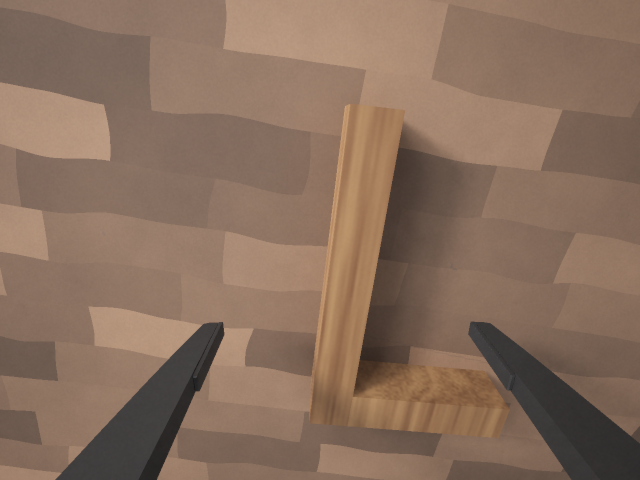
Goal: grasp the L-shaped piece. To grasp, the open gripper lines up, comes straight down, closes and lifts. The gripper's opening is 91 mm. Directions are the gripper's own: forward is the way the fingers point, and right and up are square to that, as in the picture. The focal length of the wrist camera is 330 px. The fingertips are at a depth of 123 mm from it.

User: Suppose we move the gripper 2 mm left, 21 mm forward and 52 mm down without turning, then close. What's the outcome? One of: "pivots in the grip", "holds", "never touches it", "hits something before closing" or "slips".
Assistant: hits something before closing
